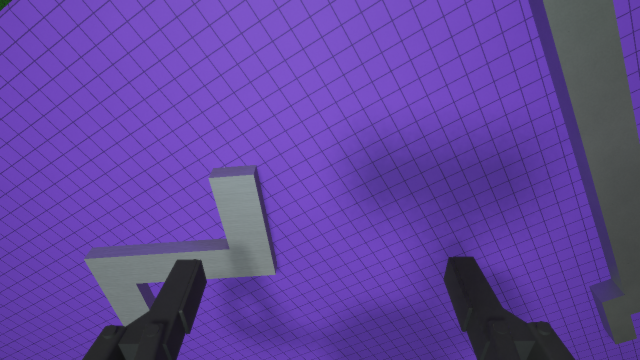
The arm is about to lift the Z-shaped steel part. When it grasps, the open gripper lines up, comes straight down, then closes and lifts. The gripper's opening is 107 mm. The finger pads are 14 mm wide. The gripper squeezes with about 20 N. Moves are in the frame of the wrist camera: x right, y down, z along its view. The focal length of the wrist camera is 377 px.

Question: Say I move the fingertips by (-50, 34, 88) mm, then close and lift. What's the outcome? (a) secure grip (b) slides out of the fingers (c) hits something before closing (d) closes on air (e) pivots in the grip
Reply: d

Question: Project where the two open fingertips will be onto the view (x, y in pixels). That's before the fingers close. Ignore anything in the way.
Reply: (170, 289) and (328, 287)

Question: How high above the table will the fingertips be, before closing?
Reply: 6 mm

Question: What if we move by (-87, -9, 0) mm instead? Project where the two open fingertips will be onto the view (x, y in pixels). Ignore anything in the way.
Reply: (8, 250) and (248, 247)

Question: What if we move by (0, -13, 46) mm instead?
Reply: (229, 228) and (418, 226)

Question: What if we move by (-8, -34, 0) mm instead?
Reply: (185, 194) and (426, 191)
